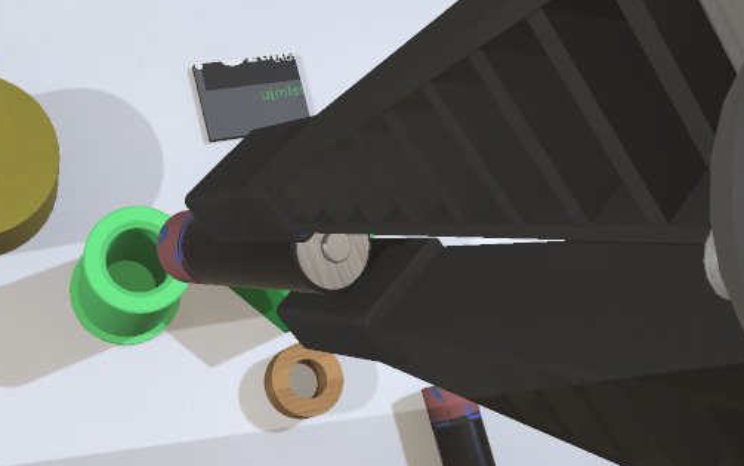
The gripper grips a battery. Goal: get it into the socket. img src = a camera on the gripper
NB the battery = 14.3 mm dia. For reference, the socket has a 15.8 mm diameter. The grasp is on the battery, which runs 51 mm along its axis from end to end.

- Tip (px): (190, 246)
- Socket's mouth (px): (139, 258)
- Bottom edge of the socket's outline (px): (138, 291)
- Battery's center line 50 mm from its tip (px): (333, 246)
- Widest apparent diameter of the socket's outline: 67 px
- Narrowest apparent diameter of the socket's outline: 64 px
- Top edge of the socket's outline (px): (141, 226)
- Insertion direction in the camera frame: [-0.25, 0.25, 0.94]
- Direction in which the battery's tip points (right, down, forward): [-0.51, 0.00, 0.86]
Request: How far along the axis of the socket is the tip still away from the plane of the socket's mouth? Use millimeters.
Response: Can't tell exactly from nearly end-on: about 31 to 53 mm. A side view would settle it.
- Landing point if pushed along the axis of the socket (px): (164, 287)
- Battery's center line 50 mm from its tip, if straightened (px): (243, 159)
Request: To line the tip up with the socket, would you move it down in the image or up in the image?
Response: Up
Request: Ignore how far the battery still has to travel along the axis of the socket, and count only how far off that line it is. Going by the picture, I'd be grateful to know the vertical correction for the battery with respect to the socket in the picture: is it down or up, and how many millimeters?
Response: Up, 6.7 mm
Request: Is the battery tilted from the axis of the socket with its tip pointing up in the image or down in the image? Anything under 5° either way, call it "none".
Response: Up
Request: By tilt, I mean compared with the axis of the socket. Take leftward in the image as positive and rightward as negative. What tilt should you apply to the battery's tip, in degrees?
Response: -17°
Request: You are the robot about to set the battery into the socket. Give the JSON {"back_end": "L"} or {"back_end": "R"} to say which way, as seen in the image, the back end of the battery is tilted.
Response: {"back_end": "R"}
